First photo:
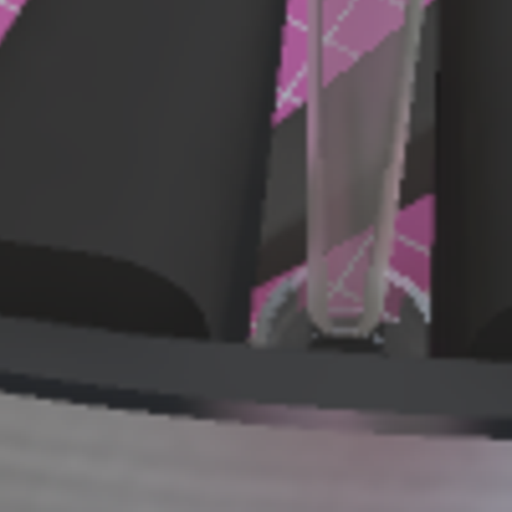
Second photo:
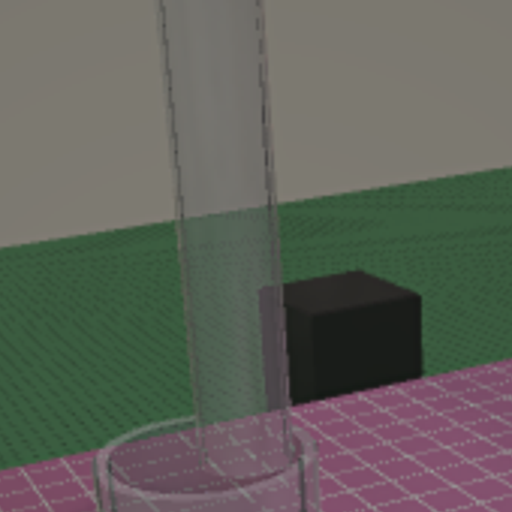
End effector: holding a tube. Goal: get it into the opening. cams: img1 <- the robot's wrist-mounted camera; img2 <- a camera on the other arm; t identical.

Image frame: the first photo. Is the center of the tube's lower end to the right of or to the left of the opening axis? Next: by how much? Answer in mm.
left, 0.7 mm

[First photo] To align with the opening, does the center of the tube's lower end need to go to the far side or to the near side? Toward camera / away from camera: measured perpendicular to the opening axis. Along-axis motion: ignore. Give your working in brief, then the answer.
The first photo: leading end at (345, 304), opening at (348, 342)
The second photo: leading end at (246, 459), opening at (204, 453)
Let g be the gap along the axis, d the offset away from the first photo's camera, and s the offset to the right in the first photo
s ≈ -0.7 mm
In the first photo it looks 4.3 mm out along the axis: 0.27 g + 0.96 d + 0.01 s = 4.3
In the second photo it looks -0.8 mm out along the axis: 0.93 g - 0.26 d - 0.27 s = -0.8
Solving: g = 0.2 mm, d = 4.4 mm
Final answer: near side
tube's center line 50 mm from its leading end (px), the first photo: (356, 141)
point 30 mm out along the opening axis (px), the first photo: (355, 260)
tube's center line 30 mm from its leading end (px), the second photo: (217, 106)
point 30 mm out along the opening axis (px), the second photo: (171, 109)
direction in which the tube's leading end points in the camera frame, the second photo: [0.08, 0.92, 0.39]
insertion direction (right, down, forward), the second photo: [0.08, 0.92, 0.40]
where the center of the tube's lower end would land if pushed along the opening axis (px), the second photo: (246, 460)
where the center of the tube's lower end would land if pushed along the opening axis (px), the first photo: (345, 305)

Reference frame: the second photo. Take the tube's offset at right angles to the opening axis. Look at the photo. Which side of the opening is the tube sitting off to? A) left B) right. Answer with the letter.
B

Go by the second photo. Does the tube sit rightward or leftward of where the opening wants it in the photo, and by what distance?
Rightward, 3.7 mm
